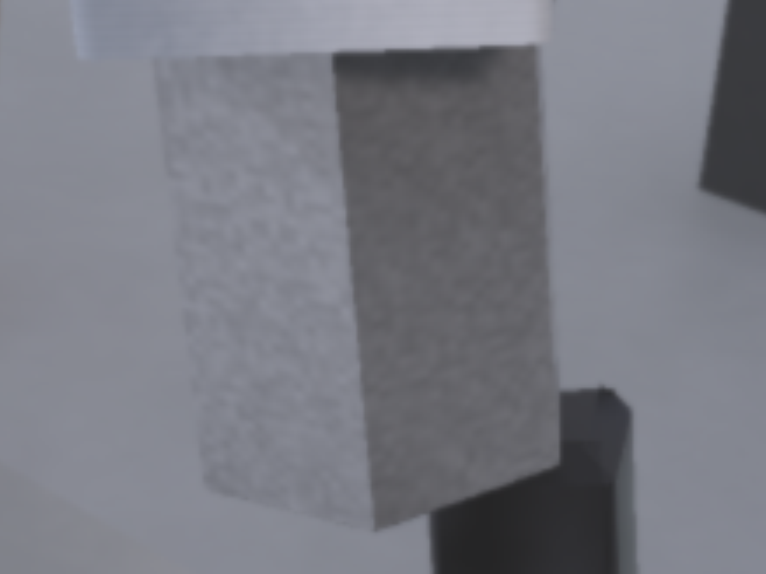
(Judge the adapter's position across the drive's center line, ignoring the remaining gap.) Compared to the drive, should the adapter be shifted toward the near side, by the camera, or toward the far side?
Toward the far side, 2.4 mm.
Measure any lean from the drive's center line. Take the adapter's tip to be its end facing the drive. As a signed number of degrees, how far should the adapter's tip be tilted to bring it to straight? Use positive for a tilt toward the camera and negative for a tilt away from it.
+4°
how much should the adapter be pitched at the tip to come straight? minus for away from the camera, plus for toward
+4°
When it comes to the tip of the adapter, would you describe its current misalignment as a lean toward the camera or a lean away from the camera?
Away
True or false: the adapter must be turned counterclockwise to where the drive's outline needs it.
False
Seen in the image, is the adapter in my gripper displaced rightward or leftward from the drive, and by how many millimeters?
Leftward, 7.0 mm
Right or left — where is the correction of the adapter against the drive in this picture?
Right
